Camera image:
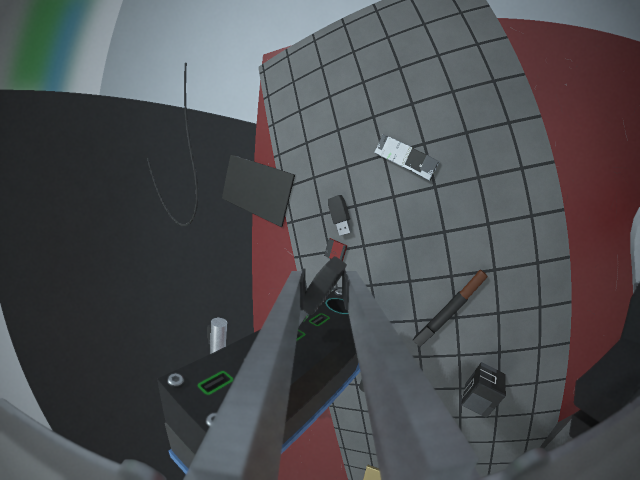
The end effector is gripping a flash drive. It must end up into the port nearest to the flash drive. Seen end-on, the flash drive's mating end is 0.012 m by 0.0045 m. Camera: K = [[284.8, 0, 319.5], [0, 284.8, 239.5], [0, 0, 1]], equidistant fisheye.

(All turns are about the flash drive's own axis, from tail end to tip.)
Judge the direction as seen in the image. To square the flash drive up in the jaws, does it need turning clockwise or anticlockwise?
anticlockwise

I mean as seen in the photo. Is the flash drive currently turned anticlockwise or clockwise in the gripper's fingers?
clockwise

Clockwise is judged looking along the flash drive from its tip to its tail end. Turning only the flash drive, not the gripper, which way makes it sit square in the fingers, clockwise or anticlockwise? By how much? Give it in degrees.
25° clockwise
